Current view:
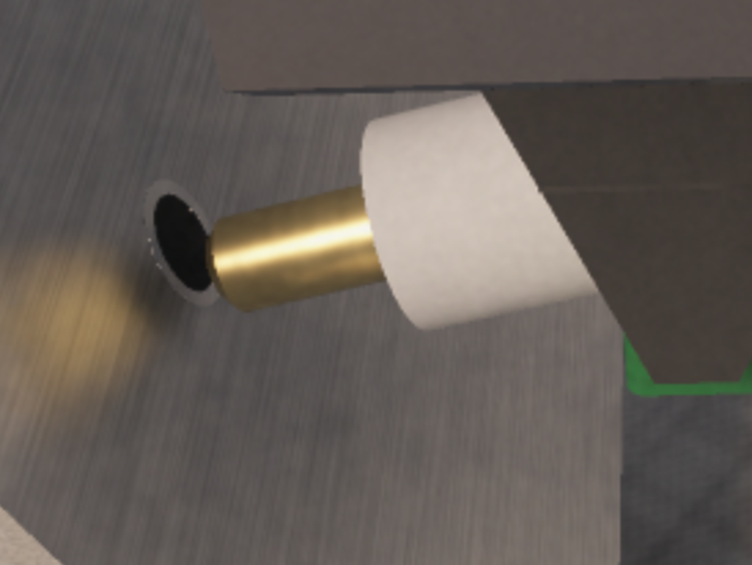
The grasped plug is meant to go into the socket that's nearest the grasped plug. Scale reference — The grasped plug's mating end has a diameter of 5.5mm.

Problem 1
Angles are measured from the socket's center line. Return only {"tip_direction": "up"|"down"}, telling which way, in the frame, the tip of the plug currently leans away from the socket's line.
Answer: {"tip_direction": "up"}

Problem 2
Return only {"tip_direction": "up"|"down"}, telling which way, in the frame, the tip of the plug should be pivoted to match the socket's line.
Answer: {"tip_direction": "down"}

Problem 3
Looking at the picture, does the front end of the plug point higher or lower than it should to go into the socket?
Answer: higher

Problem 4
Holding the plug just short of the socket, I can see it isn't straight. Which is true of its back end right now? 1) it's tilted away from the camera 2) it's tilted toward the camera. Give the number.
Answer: 1

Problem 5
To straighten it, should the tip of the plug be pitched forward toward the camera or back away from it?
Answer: The tip should be pitched back away from the camera.

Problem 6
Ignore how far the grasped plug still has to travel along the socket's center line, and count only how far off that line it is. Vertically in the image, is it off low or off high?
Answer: Low
